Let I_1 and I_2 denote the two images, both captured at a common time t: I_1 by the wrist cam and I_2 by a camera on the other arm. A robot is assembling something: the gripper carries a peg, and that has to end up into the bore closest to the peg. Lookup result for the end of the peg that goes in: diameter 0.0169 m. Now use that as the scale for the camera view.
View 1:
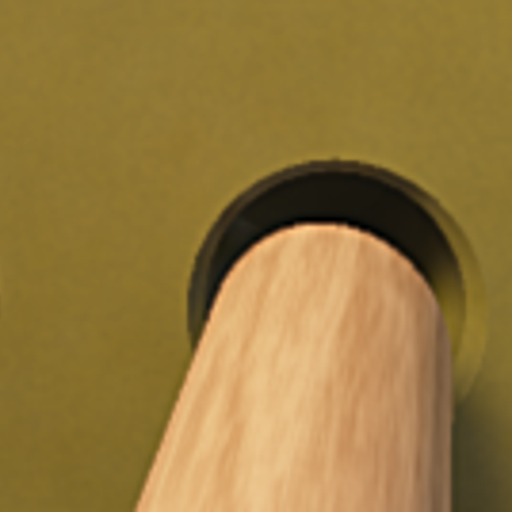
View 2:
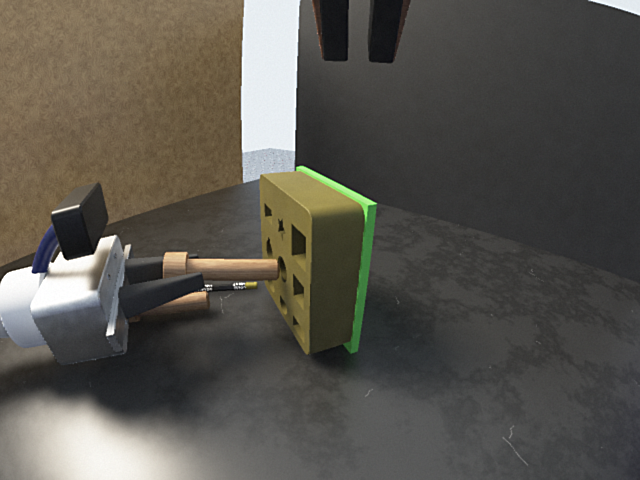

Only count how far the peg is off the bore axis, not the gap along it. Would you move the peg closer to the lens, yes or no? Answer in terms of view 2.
Yes
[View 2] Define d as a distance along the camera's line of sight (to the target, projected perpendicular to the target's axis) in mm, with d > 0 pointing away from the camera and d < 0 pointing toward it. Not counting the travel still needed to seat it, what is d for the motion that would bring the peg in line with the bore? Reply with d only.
-0.9
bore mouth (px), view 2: [282, 269]
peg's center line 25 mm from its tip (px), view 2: [247, 270]
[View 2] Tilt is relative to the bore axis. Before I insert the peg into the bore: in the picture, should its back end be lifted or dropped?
Dropped
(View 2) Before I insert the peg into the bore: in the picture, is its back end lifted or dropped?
Lifted
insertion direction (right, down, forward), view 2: [0.90, -0.15, 0.40]
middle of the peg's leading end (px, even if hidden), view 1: [331, 342]
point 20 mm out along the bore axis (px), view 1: [371, 471]
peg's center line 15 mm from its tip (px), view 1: [314, 433]
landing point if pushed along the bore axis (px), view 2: [281, 269]
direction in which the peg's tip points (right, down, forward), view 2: [0.95, 0.02, 0.30]
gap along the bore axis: 3.0 mm
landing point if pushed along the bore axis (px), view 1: [327, 321]
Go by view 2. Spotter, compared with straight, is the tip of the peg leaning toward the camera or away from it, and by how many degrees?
Toward the camera, 5°
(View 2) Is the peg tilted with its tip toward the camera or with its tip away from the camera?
It's tilted 5° with its tip toward the camera.
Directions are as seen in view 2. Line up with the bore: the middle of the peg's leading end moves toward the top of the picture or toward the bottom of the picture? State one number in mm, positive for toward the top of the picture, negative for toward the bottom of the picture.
0.2
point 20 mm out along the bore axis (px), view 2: [258, 273]
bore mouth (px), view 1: [336, 312]
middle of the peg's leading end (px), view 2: [278, 270]
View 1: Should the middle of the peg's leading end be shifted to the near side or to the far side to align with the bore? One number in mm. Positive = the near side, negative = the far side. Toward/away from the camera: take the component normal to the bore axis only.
0.5
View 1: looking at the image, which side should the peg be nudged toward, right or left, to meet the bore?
right
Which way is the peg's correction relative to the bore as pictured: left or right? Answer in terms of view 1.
Right
